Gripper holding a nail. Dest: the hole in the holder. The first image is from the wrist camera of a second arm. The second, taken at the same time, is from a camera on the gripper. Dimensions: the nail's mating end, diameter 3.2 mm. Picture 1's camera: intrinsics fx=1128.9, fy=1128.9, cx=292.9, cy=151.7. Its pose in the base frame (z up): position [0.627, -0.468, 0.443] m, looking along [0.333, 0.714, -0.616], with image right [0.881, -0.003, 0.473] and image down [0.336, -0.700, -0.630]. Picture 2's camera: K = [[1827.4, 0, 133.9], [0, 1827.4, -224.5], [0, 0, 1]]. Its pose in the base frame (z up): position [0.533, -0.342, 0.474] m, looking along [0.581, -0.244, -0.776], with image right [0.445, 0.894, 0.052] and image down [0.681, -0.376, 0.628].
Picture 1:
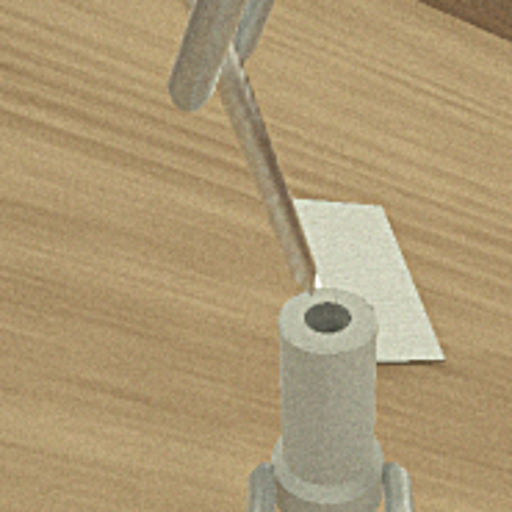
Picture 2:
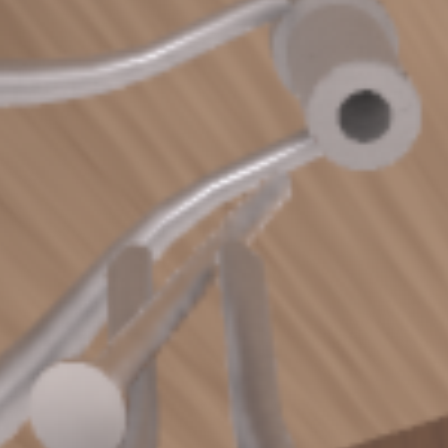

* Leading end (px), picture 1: (312, 294)
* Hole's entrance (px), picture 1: (327, 317)
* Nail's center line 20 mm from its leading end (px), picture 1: (268, 179)
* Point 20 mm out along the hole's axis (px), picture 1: (327, 186)
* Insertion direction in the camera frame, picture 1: [0.02, 0.84, 0.54]
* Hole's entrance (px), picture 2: (364, 116)
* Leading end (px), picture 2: (286, 175)
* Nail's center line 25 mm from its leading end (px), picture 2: (226, 243)
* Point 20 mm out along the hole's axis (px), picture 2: (393, 182)
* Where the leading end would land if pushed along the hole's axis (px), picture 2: (275, 136)
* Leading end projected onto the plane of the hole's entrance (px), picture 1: (312, 372)
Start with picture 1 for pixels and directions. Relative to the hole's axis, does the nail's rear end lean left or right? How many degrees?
12° left
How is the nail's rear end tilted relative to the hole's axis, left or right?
Left
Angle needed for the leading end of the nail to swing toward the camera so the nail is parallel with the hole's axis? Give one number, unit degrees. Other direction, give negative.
14
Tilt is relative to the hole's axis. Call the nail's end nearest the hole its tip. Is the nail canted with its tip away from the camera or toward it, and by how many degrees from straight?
Tip away from the camera, 14°
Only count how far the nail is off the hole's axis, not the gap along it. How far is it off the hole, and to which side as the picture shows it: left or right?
2 mm to the left
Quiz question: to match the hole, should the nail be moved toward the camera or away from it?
Away from it
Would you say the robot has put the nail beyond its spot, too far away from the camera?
No
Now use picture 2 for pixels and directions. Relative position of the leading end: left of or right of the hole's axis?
Left
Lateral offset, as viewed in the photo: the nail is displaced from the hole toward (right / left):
Left
